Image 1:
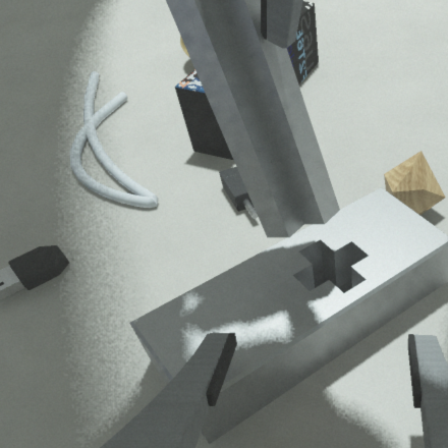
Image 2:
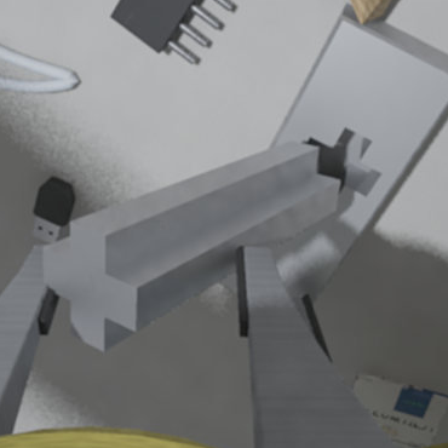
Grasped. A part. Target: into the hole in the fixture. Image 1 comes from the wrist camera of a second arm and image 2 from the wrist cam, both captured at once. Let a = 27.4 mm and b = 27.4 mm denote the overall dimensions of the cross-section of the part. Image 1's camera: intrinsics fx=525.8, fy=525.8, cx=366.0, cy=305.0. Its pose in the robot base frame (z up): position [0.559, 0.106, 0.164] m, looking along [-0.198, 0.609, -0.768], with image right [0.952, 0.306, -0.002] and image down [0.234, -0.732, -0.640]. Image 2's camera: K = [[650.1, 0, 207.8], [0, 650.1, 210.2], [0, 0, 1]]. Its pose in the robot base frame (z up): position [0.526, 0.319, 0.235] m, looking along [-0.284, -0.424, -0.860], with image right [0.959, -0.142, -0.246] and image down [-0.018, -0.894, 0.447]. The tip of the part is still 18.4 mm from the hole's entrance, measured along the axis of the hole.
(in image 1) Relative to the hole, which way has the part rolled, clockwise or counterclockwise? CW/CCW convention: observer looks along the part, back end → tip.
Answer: counterclockwise

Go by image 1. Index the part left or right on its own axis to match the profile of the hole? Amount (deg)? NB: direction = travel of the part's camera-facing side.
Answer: left, 23°

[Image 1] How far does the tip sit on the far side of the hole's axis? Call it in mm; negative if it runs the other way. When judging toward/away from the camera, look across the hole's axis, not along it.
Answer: 6.5

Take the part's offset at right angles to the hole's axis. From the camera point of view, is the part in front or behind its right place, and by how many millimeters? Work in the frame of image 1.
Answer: Behind, 6.5 mm

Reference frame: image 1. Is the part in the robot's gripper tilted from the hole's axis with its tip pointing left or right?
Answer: right

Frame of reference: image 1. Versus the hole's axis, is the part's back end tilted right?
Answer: no

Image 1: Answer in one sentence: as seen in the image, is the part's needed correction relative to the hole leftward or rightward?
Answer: Its needed correction is rightward.

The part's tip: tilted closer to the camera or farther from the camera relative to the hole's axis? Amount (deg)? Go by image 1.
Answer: closer, 18°
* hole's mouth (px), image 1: x=331, y=265
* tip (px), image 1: x=301, y=217
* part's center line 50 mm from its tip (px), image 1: x=244, y=68
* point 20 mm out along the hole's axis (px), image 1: x=328, y=224
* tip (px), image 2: x=299, y=184
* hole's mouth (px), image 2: x=338, y=167
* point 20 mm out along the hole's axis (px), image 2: x=333, y=191
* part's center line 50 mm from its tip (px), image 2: x=211, y=227
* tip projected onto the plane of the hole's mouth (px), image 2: x=306, y=163
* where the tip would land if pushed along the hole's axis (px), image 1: x=305, y=255

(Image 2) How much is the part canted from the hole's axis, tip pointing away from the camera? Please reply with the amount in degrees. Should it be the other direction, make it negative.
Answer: 5

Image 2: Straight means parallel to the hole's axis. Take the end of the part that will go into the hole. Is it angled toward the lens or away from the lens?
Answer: Away from the lens
